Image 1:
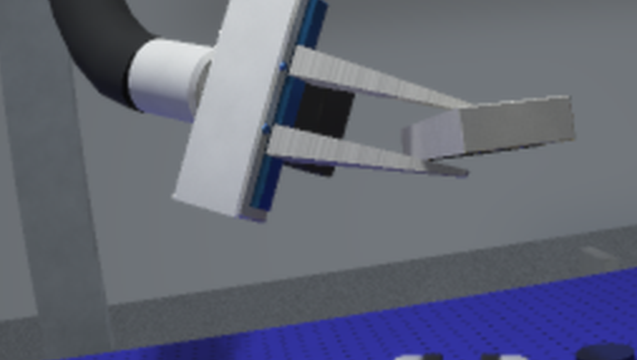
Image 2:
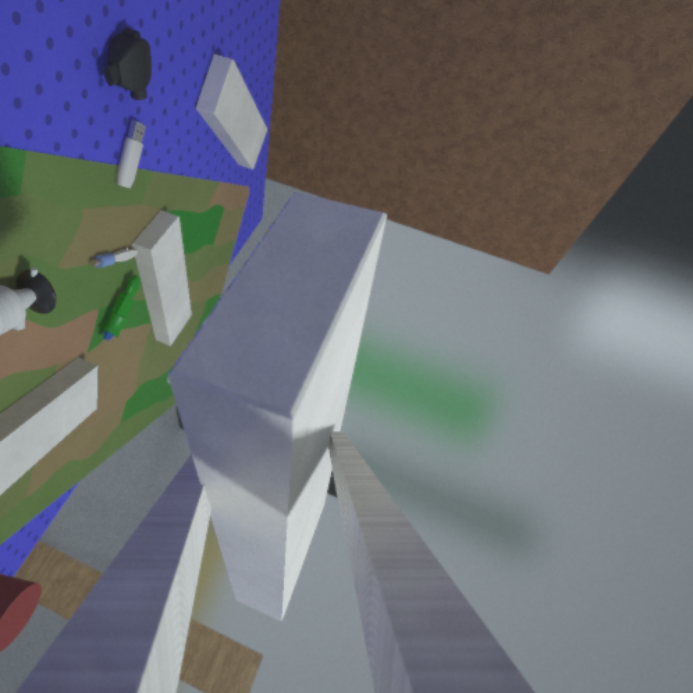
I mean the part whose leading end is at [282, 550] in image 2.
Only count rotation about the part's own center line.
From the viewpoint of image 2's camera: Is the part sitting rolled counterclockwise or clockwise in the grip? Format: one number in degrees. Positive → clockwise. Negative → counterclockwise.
23
